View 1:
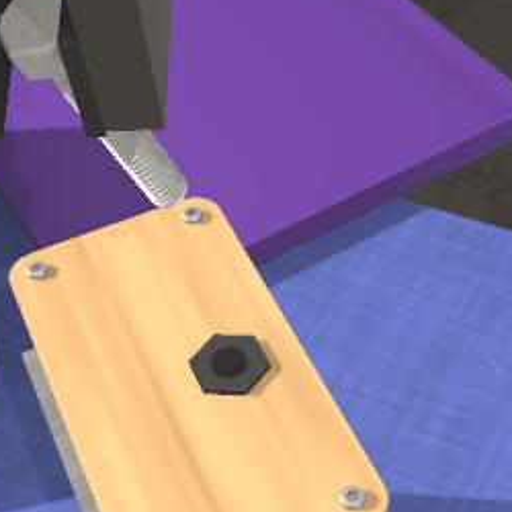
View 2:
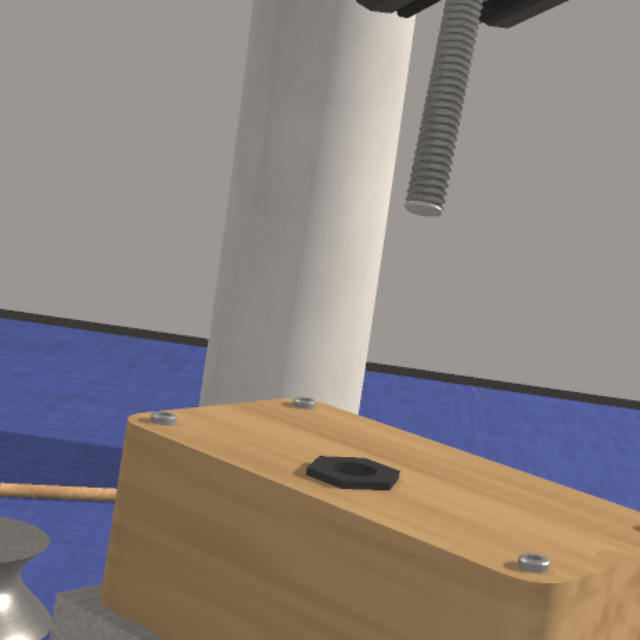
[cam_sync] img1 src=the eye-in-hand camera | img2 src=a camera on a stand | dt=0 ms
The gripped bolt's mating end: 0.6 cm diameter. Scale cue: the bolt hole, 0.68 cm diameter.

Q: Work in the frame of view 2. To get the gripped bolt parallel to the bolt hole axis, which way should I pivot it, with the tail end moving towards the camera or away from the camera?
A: towards
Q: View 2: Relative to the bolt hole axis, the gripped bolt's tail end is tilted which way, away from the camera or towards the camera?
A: away
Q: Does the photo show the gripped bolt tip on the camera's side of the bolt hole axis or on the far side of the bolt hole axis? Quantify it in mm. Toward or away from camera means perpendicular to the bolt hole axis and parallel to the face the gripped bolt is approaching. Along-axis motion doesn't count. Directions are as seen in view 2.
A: 0.6 mm to the far side
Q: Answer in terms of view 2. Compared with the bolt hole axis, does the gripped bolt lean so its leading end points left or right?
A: left
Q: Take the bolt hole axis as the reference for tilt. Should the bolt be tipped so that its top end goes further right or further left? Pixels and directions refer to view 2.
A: left
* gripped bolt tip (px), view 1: [169, 191]
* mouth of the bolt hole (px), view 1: [229, 362]
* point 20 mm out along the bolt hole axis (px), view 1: [213, 282]
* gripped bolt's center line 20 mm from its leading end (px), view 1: [113, 119]
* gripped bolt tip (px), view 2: [423, 210]
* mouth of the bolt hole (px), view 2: [354, 469]
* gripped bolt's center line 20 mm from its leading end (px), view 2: [447, 86]
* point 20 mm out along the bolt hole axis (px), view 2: [374, 332]
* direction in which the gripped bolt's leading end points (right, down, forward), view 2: [-0.16, 0.92, -0.36]
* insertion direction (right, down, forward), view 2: [-0.15, 0.99, 0.00]
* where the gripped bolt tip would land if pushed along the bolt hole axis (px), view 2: [383, 471]
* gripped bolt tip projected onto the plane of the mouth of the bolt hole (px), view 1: [205, 357]
